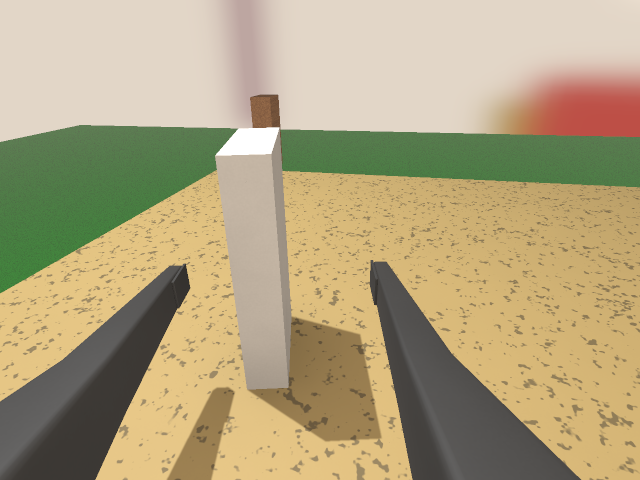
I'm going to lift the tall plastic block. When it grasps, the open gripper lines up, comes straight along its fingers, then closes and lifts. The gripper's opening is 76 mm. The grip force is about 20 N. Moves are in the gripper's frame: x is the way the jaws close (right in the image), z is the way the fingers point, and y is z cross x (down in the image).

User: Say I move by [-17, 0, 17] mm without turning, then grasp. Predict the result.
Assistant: It's held firmly, and lifts cleanly.

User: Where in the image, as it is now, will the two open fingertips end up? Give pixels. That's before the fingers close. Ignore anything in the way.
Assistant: [163, 257] and [329, 254]
